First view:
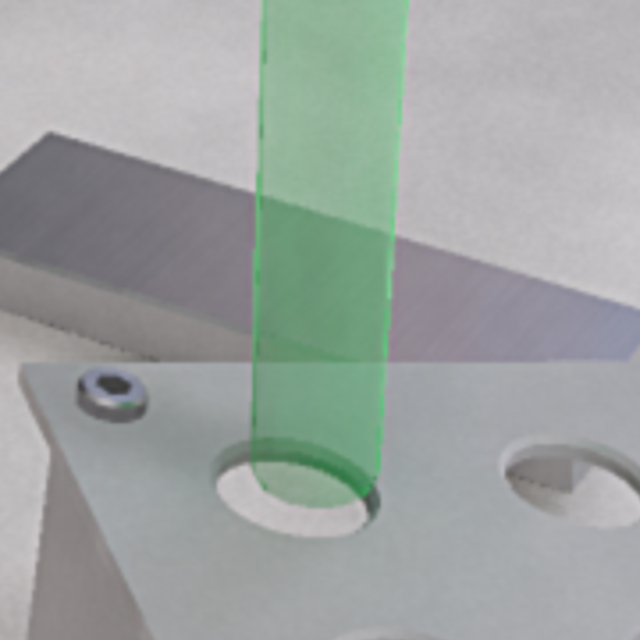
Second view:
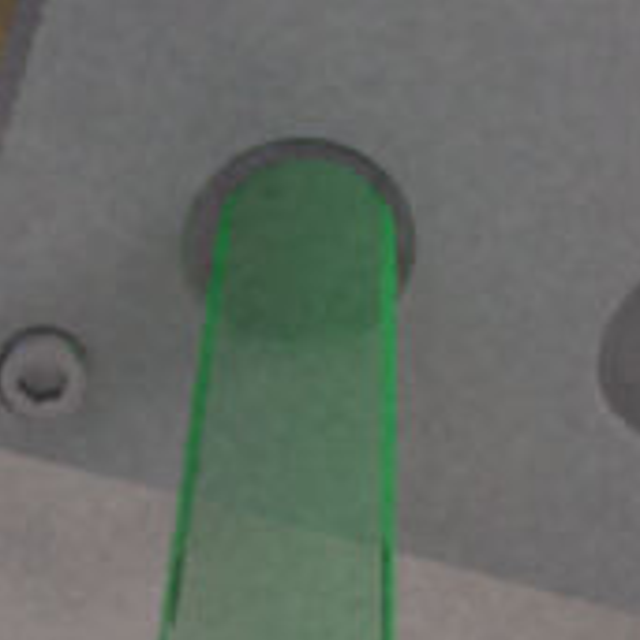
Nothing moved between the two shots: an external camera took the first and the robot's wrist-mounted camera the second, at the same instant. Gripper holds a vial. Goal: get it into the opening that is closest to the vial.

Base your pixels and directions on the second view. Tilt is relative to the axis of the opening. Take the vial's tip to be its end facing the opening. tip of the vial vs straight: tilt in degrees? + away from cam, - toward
-5°
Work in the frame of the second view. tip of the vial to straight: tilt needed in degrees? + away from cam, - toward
+5°
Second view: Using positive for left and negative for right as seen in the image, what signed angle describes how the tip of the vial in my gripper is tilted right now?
-7°
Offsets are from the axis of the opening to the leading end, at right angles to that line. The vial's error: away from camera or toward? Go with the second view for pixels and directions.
Toward the camera.
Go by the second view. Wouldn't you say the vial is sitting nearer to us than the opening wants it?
Yes
